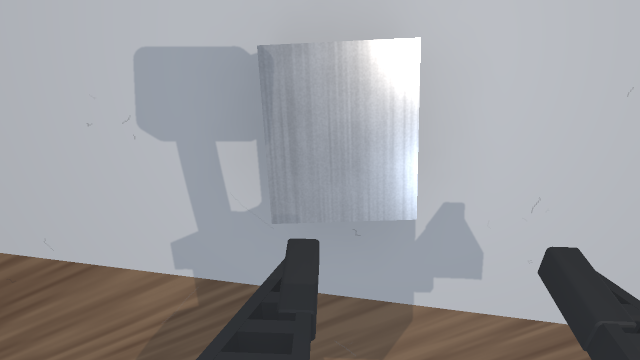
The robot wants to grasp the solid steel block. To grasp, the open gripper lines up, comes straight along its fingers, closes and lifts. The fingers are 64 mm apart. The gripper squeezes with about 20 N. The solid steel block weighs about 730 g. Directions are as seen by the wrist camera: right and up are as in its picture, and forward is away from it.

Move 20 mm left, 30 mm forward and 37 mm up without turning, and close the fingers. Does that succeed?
Yes.

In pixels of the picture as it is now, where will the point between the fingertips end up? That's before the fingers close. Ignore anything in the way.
(351, 139)
